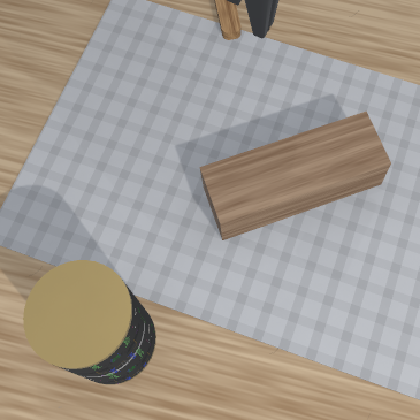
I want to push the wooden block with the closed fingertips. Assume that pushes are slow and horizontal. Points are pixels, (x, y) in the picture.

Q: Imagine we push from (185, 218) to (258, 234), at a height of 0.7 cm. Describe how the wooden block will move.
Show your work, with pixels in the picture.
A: In the picture, it goes mostly right.
The center of mass is at (294, 176). Projected to the push's height, it's at (293, 183).
The push's line passes below the center of mass.
Pushing right, below the center of mass, turns it counterclockwise.
Answer: It slides, and turns counterclockwise by about 20° (seen from above).
